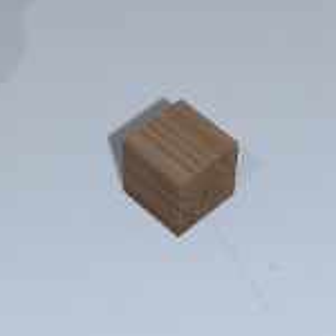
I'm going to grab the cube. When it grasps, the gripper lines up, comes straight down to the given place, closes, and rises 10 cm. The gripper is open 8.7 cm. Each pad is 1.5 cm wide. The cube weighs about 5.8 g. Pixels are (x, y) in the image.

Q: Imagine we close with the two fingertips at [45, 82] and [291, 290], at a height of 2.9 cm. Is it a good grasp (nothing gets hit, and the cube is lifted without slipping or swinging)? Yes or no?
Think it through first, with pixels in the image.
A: Way in: clear.
Between the pads: nothing. They close 0.8 cm short of it.
Answer: No
